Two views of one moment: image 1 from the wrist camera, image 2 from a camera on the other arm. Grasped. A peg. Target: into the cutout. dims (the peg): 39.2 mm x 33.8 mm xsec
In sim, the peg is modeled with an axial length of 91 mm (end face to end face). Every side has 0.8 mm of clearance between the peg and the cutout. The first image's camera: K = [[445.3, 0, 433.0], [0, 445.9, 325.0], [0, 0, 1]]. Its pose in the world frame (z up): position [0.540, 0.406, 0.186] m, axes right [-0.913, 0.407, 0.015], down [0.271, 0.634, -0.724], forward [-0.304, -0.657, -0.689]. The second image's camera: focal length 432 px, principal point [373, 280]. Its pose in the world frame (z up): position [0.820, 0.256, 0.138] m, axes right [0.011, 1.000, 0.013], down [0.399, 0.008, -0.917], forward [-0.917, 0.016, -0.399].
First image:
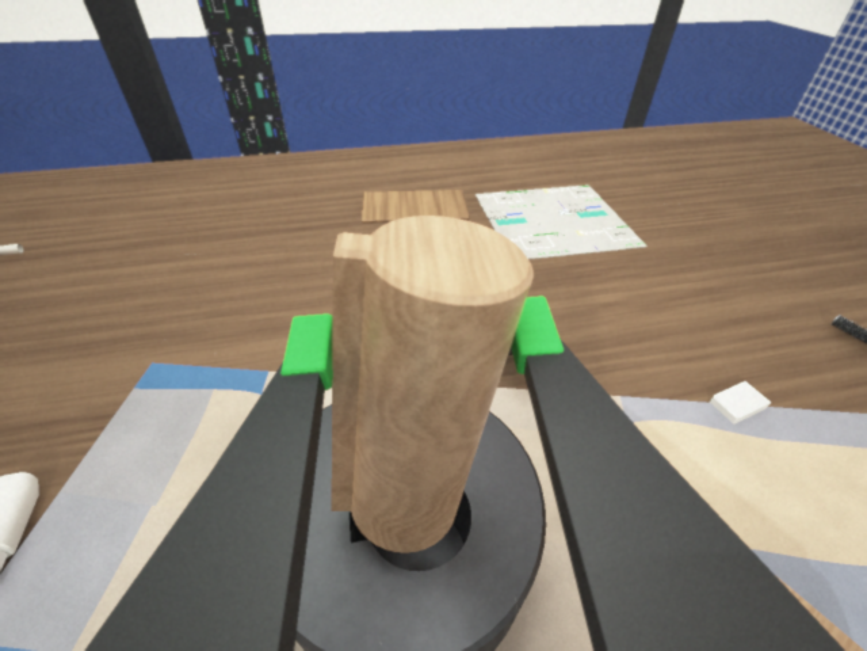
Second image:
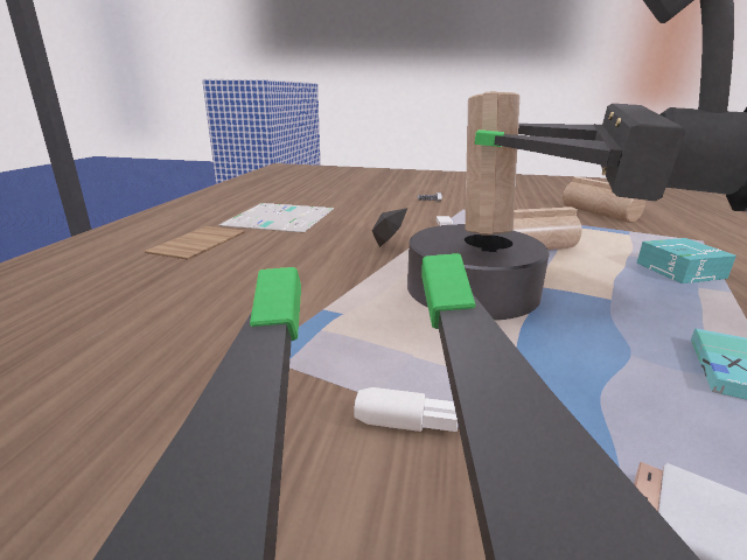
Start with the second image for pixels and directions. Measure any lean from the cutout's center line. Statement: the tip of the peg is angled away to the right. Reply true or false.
true

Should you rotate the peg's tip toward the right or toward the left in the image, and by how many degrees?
Toward the left, 5°

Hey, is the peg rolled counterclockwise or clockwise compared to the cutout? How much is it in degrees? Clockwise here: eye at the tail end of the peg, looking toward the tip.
clockwise, 8 degrees

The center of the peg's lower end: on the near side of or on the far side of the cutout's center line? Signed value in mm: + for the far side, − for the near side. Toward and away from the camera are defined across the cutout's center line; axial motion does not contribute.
-5

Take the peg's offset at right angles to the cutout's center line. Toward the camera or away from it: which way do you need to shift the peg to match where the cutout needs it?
Away

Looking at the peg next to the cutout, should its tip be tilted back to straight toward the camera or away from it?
Its tip should be tilted back away from the camera.

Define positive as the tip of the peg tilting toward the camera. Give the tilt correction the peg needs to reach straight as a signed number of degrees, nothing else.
-8
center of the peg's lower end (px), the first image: [403, 500]
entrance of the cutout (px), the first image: [419, 513]
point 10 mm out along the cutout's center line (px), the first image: [418, 500]
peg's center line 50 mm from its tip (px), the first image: [424, 392]
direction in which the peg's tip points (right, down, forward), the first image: [-0.14, 0.78, 0.60]
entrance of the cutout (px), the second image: [488, 241]
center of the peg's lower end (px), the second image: [488, 230]
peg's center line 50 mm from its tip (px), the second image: [491, 158]
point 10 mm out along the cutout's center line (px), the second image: [490, 228]
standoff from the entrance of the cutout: 10 mm
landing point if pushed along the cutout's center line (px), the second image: [487, 243]
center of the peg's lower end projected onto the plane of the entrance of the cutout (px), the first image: [404, 513]
